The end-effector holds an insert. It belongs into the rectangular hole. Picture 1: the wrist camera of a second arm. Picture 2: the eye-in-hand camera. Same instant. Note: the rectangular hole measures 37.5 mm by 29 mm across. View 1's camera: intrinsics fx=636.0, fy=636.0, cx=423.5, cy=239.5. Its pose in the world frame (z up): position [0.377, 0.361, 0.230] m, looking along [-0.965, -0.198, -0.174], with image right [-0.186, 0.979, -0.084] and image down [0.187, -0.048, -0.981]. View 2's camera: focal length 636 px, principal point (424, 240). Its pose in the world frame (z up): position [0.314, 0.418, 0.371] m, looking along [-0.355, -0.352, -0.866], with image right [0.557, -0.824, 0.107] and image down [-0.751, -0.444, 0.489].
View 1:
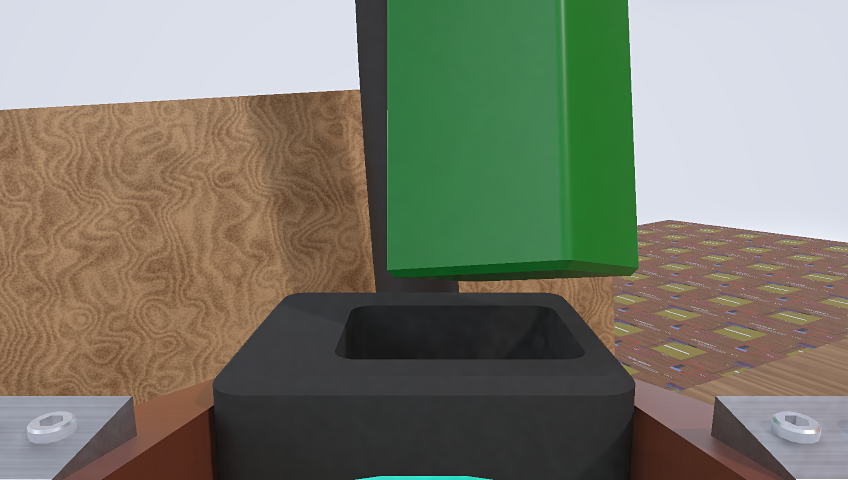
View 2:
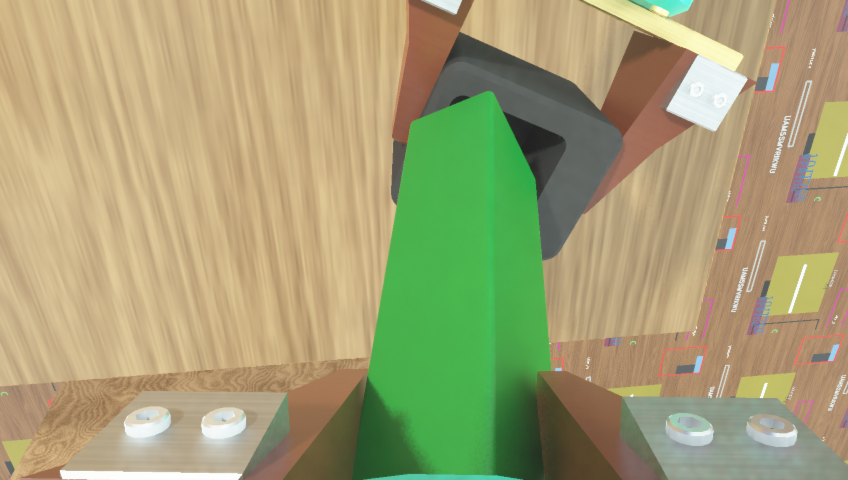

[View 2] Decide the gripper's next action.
Swing the insert's tail end 10.4° right and 12.0° to the near side, pivoting on its tip. Roll it 39.9° counterclockwise, as seen from its tail end. Shift the insert 4.3 mm right and 8.0 mm to the far side. Then push it straight in.
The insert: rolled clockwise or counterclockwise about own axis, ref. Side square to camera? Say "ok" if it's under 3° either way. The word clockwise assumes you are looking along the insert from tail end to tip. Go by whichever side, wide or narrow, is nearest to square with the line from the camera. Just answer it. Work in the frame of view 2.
Counterclockwise
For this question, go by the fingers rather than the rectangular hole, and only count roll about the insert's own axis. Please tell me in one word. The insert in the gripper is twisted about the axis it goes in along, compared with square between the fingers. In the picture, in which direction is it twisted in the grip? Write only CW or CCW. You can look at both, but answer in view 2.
CCW
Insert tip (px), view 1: (510, 276)
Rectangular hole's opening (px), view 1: (456, 328)
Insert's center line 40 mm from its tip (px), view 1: (506, 36)
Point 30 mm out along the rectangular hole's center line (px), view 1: (457, 147)
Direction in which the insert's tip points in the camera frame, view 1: [0.00, 0.99, -0.11]
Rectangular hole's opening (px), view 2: (492, 159)
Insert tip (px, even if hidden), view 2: (474, 151)
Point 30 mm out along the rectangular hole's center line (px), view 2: (507, 201)
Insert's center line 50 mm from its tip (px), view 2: (470, 279)
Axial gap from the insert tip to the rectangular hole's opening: 9.6 mm
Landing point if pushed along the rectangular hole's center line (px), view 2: (471, 140)
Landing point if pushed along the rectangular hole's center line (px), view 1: (509, 334)
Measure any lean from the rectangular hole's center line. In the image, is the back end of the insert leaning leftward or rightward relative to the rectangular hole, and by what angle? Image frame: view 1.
Leftward, 1.7°
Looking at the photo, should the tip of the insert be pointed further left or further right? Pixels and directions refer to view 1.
It should be pointed further left.
